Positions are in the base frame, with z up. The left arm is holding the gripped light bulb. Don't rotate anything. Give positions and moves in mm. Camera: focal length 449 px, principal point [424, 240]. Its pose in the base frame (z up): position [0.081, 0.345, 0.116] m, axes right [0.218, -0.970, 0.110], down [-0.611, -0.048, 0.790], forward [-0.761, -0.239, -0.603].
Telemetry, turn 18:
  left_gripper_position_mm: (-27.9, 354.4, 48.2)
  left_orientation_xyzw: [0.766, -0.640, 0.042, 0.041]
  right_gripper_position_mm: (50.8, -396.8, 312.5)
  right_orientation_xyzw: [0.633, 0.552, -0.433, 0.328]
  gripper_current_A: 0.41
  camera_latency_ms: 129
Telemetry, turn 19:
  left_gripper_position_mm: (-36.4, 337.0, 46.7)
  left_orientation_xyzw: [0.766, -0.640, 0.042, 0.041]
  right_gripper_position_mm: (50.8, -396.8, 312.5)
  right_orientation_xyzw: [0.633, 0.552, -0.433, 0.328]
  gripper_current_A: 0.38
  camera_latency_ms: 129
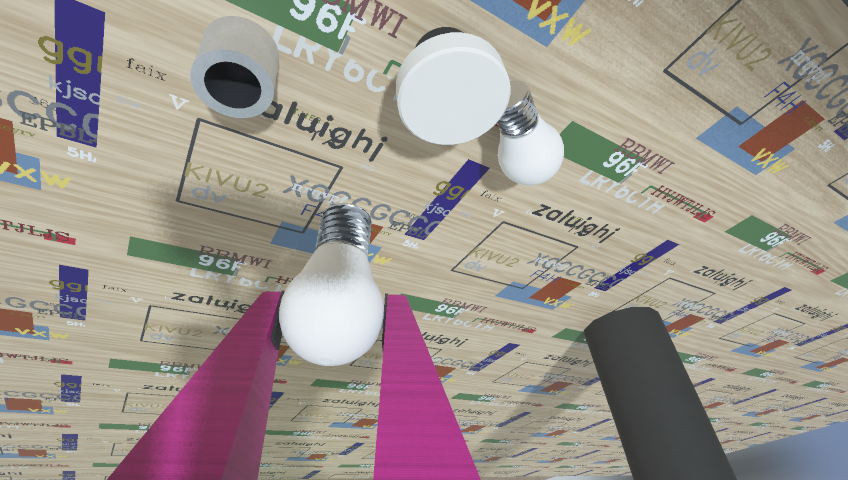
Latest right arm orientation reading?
[0.633, 0.552, -0.433, 0.328]
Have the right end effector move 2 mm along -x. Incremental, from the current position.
(-2.0, 0.0, 0.0)
